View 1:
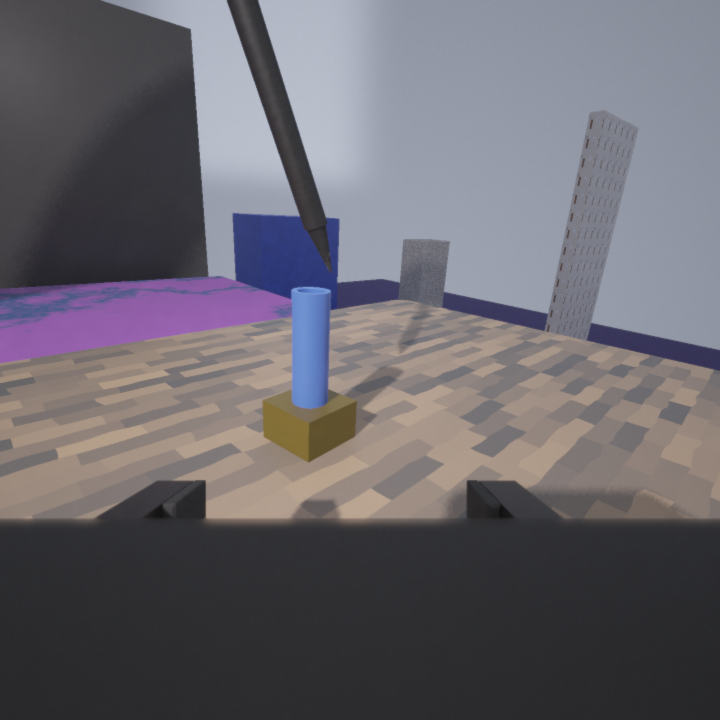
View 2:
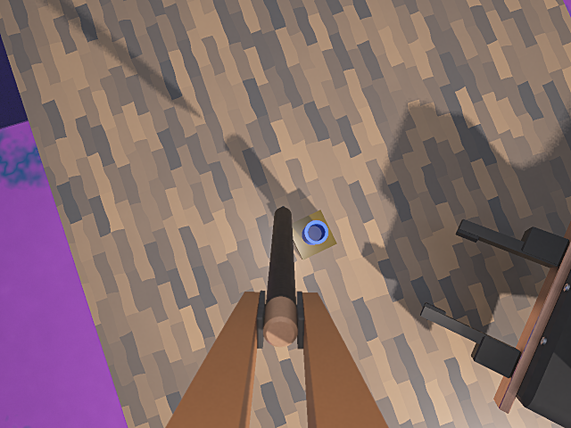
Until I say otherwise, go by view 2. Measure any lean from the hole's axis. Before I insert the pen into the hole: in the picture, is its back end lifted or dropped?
Dropped

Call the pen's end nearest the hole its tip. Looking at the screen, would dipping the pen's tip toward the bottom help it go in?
Yes

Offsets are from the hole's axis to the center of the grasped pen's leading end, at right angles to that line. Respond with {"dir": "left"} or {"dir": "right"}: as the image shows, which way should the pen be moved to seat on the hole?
{"dir": "right"}

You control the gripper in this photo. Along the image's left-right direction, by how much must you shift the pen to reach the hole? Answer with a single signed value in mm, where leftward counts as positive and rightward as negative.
-21 mm

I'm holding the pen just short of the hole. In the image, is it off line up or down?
up

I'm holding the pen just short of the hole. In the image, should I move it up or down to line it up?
down

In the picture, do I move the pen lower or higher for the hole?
Move it lower in the picture.
